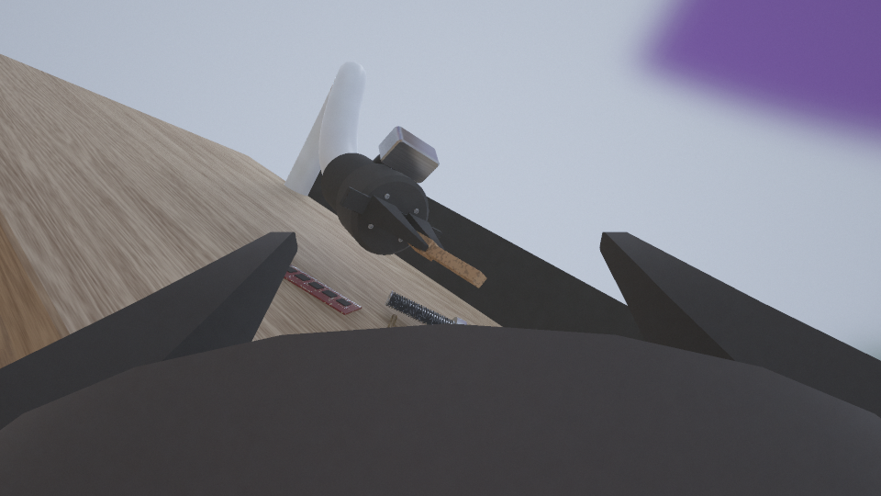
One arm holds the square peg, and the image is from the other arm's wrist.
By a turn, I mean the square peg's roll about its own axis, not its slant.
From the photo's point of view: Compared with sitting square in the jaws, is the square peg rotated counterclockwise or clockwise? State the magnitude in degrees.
Clockwise, 18 degrees

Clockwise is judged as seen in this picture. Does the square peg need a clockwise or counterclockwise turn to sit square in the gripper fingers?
Counterclockwise

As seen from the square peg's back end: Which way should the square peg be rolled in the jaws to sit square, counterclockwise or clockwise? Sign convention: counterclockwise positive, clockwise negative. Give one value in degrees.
-18
